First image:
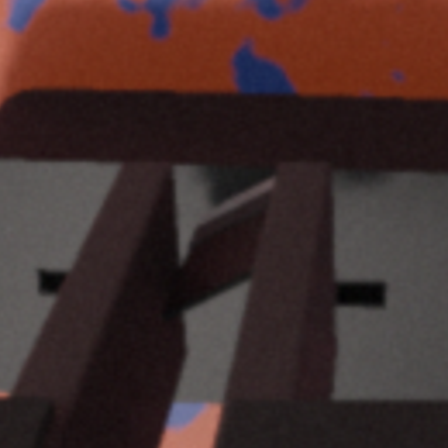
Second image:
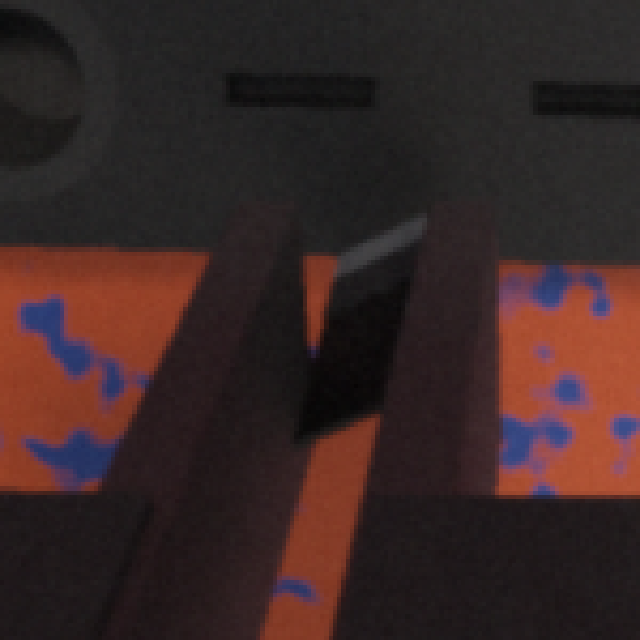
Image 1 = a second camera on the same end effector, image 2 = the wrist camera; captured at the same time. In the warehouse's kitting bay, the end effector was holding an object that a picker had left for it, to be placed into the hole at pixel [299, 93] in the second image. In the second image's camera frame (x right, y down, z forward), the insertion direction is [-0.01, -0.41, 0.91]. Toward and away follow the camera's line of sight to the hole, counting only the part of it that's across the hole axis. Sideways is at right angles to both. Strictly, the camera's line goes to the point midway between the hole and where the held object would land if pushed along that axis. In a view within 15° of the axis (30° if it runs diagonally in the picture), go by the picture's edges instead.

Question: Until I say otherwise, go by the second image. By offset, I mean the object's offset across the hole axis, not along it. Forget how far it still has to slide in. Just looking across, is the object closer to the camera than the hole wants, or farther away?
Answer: farther away
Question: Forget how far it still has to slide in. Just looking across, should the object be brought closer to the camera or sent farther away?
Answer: closer
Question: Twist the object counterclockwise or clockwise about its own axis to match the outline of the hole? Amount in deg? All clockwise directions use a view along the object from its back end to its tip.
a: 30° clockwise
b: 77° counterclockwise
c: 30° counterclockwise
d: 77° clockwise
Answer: a
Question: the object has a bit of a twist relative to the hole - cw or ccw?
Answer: ccw
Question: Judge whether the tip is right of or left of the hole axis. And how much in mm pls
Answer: right, 11 mm
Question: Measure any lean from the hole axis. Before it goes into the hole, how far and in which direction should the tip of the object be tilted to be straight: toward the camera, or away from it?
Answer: 6° away from the camera
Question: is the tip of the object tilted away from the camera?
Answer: no
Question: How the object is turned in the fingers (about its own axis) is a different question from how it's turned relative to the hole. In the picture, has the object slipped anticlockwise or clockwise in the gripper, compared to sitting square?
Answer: anticlockwise
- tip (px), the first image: (248, 196)
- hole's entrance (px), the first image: (327, 293)
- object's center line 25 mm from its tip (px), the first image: (218, 284)
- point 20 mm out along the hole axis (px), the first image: (315, 394)
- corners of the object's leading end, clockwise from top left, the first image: (201, 214), (291, 168), (296, 178), (206, 224)
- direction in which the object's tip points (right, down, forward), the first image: [-0.01, -0.34, 0.94]
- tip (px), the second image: (396, 235)
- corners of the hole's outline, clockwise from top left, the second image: (227, 76), (372, 80), (372, 110), (227, 107)
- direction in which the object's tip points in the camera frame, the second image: [0.00, -0.51, 0.86]
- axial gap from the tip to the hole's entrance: 1 mm
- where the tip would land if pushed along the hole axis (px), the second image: (398, 229)
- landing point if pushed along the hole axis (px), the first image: (250, 190)
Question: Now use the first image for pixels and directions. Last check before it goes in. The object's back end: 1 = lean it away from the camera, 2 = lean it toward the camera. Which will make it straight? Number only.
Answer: 1
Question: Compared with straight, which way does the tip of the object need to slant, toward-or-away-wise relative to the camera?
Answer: Toward the camera
